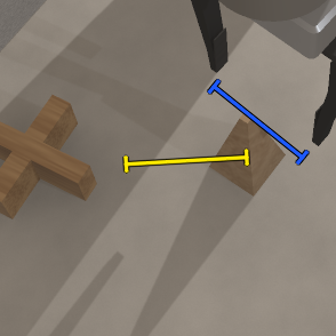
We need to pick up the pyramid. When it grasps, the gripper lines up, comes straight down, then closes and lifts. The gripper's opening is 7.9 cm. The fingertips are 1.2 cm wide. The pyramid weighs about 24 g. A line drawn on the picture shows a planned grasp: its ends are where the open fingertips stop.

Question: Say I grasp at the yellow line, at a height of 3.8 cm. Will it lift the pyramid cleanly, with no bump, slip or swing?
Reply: No.
